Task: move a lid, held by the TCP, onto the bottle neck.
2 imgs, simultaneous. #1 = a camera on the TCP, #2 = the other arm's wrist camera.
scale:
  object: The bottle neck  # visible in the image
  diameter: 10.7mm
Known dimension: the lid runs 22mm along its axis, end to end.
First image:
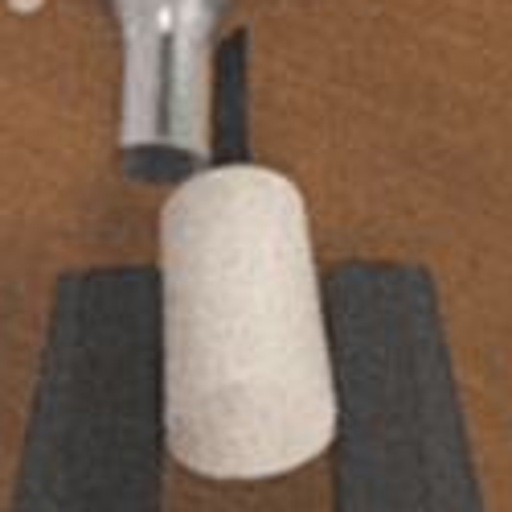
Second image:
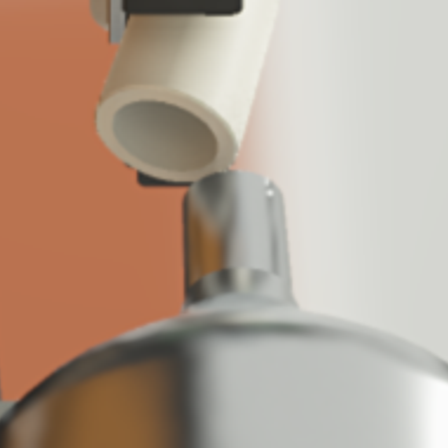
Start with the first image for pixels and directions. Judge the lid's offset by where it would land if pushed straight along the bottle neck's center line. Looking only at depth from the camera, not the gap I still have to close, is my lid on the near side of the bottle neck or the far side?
It's on the far side.

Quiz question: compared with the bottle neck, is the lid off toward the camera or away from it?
Away from it

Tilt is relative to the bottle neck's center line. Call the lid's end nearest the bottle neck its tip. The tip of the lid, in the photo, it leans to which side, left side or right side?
left

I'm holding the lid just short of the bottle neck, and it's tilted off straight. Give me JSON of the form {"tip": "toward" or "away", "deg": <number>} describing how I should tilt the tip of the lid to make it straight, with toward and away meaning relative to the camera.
{"tip": "toward", "deg": 16}

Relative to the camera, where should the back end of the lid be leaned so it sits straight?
Away from the camera

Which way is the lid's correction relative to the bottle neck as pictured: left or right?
Left

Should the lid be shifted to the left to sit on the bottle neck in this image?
Yes

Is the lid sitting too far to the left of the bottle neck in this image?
No
